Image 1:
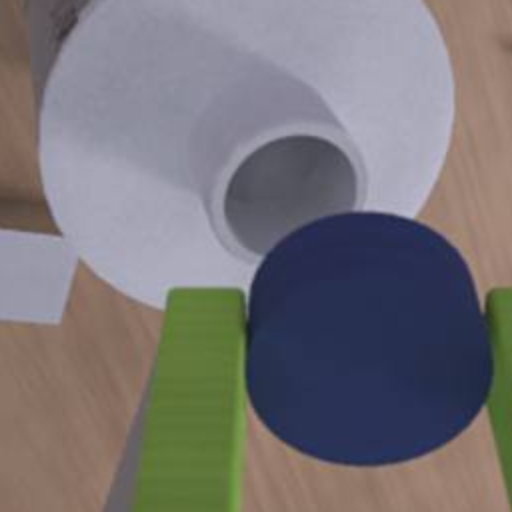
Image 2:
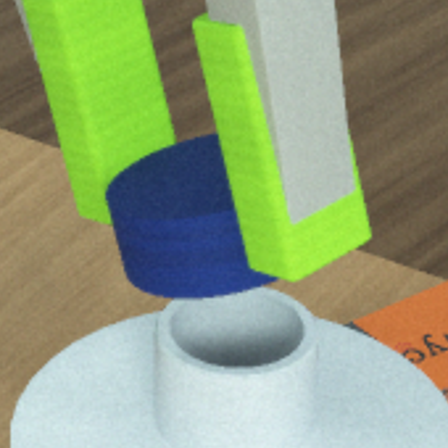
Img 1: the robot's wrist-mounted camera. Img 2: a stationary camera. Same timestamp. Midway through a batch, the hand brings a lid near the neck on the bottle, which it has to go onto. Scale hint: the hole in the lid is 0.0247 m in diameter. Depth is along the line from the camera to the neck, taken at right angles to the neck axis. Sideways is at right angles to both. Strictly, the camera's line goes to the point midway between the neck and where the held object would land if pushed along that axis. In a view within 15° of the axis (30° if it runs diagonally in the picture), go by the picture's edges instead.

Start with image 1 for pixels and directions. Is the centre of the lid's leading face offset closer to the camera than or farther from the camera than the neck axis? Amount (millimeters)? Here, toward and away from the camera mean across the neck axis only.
farther, 7 mm

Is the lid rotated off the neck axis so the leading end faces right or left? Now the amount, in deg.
right, 16 degrees

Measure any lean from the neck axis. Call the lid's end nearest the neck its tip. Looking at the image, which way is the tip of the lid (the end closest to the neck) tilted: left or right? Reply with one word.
right

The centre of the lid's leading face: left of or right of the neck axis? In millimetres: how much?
right, 1 mm

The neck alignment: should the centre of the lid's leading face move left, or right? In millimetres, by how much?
left, 1 mm
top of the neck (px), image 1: [291, 197]
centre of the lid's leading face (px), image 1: [361, 304]
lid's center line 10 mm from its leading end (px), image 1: [367, 363]
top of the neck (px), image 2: [236, 327]
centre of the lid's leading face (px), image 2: [227, 250]
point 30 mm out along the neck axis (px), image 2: [241, 147]
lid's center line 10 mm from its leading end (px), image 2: [211, 184]
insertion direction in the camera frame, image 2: [0.05, 0.85, 0.52]
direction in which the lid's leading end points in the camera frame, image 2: [0.26, 0.90, 0.34]
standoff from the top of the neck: 18 mm
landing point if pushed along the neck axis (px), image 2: [225, 355]
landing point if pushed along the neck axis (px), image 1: [319, 229]

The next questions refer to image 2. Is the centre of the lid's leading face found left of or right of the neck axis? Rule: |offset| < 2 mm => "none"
none
